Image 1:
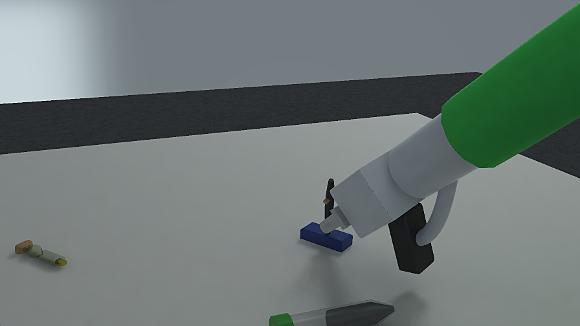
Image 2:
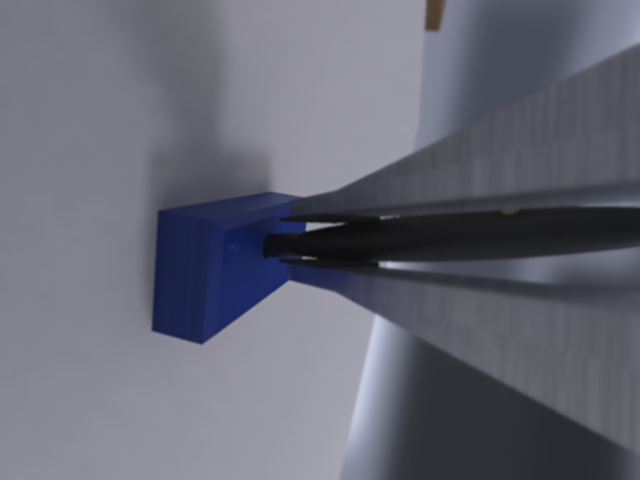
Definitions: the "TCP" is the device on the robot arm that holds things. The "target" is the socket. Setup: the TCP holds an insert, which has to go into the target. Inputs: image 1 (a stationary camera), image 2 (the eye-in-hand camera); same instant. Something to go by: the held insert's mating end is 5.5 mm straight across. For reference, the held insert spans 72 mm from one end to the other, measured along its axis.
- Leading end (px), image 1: (327, 232)
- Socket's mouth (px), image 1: (327, 233)
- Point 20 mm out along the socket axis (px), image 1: (328, 216)
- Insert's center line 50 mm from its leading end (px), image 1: (329, 196)
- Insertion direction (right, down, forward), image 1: [-0.04, 0.94, 0.34]
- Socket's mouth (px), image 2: (268, 245)
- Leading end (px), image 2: (272, 246)
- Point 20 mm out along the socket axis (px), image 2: (354, 263)
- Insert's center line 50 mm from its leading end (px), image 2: (516, 233)
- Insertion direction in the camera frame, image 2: [-0.95, -0.19, 0.24]
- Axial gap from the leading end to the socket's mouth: 1 mm
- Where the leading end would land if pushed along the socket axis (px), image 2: (268, 245)
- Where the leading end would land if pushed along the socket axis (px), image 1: (327, 233)
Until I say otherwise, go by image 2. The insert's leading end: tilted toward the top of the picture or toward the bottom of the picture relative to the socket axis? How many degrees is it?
Down, 12°
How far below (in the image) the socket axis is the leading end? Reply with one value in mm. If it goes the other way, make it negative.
0
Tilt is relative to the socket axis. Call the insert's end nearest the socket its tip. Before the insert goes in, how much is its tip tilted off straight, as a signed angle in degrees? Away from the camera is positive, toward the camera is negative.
+13°
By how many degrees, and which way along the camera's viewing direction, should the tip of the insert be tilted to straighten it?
13° toward the camera
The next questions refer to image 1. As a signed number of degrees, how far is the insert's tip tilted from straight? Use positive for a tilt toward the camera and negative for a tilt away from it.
-18°
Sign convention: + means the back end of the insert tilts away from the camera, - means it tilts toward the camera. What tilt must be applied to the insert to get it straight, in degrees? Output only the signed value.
+18
